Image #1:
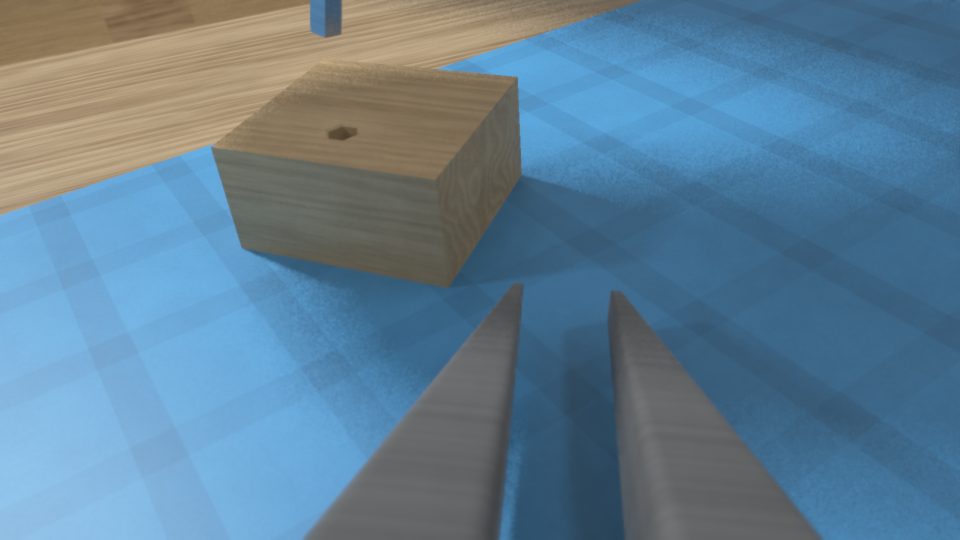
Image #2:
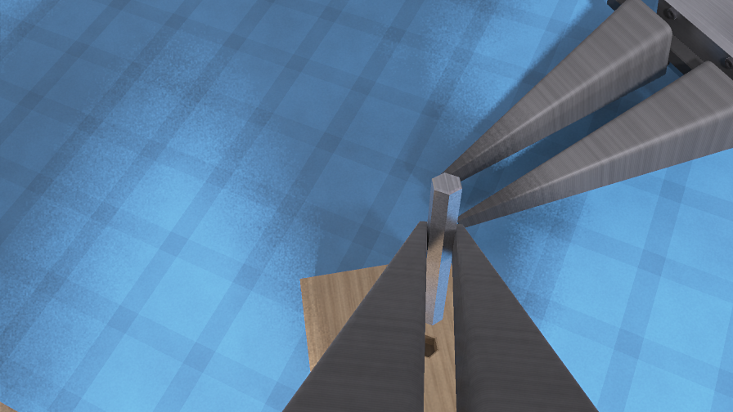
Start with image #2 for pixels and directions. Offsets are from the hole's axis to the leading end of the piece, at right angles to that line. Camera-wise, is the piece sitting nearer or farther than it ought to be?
farther

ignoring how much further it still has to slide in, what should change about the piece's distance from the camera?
make it closer

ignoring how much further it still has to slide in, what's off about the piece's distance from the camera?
it's too far

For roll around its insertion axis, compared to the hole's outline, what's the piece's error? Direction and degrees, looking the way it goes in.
Clockwise 5°

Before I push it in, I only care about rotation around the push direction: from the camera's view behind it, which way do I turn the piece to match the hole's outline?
Counterclockwise

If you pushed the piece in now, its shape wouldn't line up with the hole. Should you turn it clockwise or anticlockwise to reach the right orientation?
Turn it anticlockwise.

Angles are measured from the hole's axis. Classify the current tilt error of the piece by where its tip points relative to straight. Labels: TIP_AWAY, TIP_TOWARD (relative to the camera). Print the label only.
TIP_TOWARD

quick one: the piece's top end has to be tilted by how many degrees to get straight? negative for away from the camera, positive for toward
+15°
